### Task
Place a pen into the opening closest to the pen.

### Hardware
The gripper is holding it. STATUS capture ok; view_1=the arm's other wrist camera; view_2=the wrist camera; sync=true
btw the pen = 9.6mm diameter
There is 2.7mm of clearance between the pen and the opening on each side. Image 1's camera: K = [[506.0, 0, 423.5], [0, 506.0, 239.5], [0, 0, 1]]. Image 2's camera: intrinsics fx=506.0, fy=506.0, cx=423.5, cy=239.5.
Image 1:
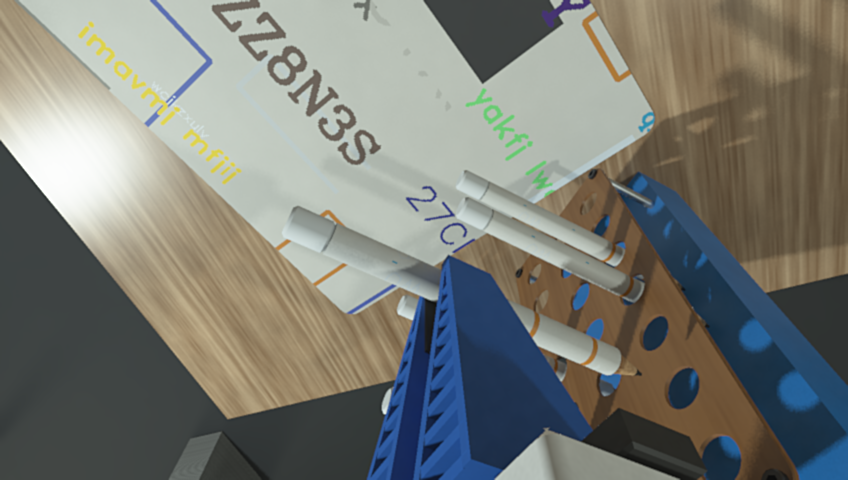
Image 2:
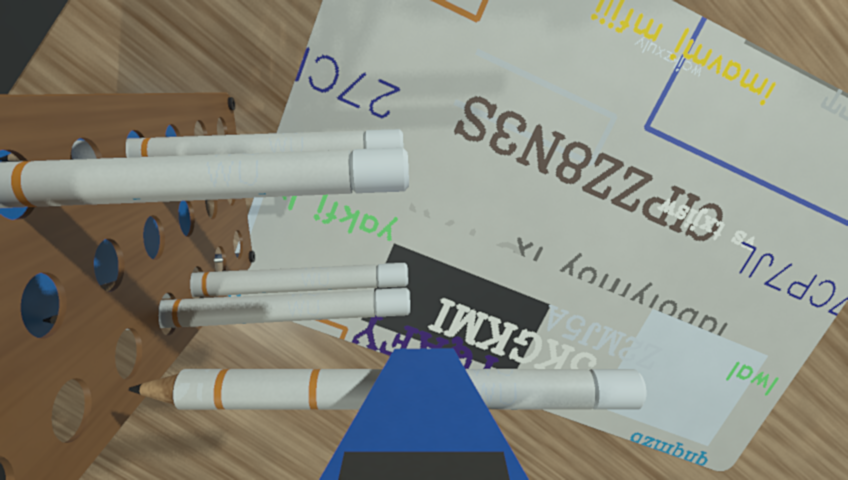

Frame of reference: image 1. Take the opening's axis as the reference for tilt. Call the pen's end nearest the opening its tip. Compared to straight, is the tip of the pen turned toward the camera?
No

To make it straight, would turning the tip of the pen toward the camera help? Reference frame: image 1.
Yes

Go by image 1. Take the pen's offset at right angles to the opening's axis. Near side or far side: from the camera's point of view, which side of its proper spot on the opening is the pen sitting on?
Far side

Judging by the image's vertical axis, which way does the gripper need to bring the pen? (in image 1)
Up

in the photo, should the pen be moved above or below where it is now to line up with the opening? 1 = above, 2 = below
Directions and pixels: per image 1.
1

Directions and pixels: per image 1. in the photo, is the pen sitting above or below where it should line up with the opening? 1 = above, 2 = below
2
